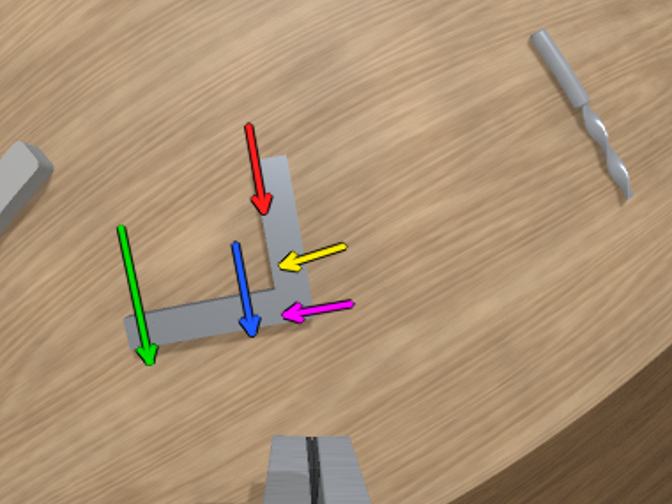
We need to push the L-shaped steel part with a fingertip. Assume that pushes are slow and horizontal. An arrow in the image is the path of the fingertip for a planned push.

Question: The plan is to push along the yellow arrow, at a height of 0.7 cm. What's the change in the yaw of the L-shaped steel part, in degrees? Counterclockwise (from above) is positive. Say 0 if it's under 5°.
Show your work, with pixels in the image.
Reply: The push goes from (343, 246) to (282, 265).
In the image, it goes mostly left.
The center of mass is at (242, 278).
The push's line passes through the center of mass.
Pushing left, through the center of mass, slides it with almost no turn.
Answer: 0
